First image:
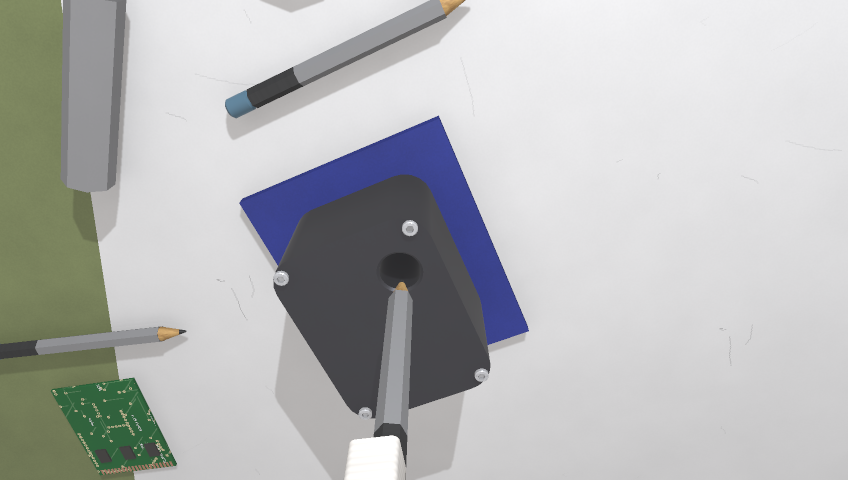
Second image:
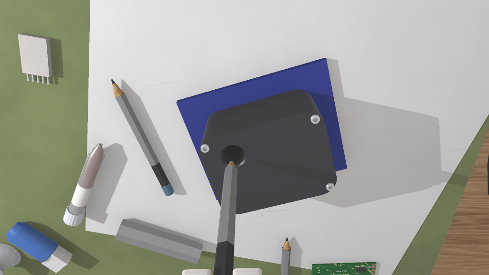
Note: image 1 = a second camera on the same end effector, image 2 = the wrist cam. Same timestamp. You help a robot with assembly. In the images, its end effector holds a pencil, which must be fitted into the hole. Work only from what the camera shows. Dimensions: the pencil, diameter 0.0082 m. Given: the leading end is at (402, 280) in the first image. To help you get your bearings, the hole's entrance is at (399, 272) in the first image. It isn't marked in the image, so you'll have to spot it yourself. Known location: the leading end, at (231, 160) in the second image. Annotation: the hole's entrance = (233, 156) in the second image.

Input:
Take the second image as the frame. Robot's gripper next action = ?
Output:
It's lined up and straight, so guide it straight in.
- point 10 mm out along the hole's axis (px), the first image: (398, 286)
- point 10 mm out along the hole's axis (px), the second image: (232, 164)
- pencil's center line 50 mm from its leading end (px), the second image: (227, 212)
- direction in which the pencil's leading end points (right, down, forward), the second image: [0.01, -0.45, 0.89]
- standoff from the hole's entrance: 6.9 mm
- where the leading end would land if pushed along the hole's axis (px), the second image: (232, 154)
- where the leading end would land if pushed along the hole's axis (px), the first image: (402, 270)
